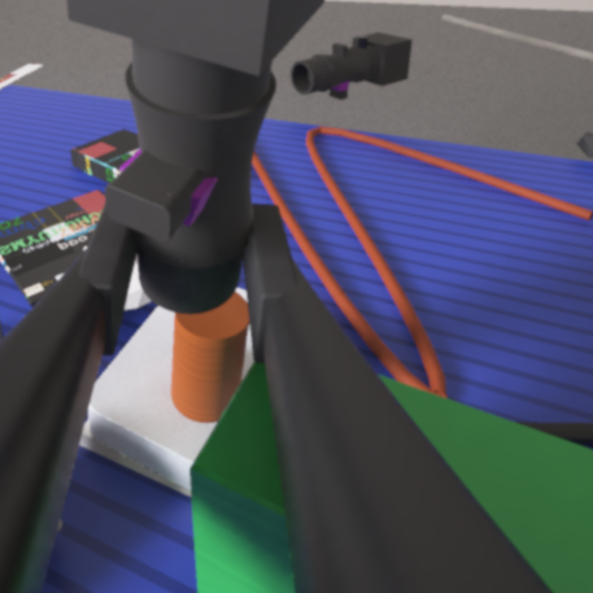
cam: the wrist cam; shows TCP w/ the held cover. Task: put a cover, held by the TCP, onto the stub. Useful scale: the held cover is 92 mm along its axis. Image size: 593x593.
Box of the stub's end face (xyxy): [174, 284, 250, 338]
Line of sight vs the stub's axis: 47°
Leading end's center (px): [189, 272]
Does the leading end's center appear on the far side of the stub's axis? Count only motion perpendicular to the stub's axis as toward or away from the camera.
No
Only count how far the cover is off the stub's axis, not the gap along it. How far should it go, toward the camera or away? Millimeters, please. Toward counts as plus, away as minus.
-1.3 mm
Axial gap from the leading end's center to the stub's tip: 1.22 cm
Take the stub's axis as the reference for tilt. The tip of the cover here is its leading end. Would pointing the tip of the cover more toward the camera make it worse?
No
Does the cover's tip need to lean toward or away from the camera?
It needs to lean toward the camera.
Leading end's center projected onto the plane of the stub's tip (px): [186, 312]
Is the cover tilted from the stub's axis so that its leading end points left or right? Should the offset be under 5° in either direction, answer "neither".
neither
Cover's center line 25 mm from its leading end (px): [194, 190]
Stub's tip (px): [212, 309]
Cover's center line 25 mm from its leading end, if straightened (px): [194, 178]
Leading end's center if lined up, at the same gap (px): [215, 270]
